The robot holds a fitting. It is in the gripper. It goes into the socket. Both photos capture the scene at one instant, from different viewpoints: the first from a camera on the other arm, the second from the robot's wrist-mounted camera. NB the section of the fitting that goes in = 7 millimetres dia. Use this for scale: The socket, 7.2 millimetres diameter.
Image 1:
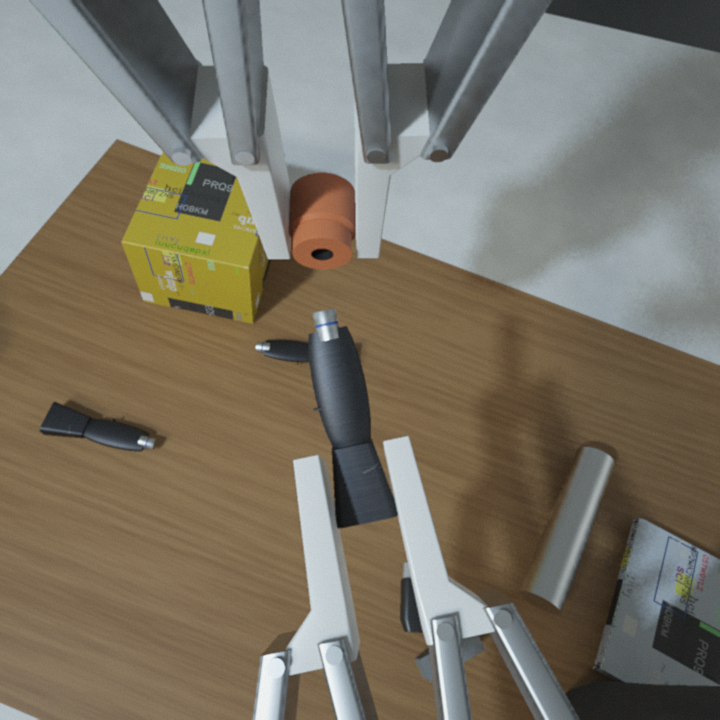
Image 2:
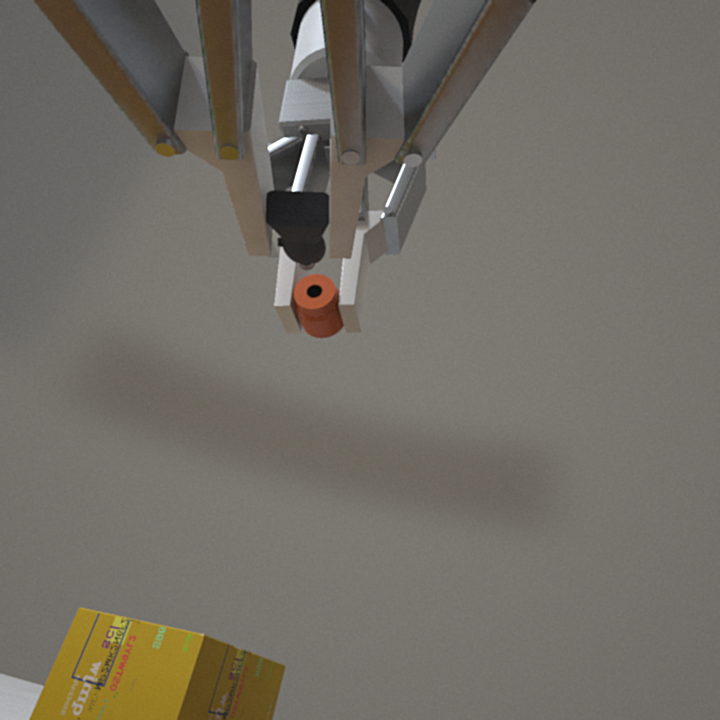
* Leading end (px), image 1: [323, 310]
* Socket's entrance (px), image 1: [322, 254]
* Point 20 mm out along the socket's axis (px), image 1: [321, 312]
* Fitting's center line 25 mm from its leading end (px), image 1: [340, 392]
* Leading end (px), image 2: [306, 262]
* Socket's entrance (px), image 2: [314, 291]
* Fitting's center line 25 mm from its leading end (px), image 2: [303, 245]
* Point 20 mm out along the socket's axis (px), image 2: [304, 263]
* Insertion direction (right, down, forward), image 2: [0.12, 0.46, 0.88]
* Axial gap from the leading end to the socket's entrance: 19.8 mm
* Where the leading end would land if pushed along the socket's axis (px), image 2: [316, 290]
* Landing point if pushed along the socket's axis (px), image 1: [324, 253]

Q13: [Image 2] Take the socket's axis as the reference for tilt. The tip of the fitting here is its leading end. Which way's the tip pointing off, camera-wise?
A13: Away from the camera.

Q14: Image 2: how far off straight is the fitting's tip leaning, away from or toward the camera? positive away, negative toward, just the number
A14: +25.6°

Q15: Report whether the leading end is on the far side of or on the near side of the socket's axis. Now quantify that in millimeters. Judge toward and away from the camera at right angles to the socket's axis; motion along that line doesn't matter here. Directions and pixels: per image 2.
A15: Far side, 0.2 mm

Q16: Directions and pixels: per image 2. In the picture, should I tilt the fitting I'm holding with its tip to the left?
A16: No

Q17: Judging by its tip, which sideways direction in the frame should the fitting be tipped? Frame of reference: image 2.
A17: Right
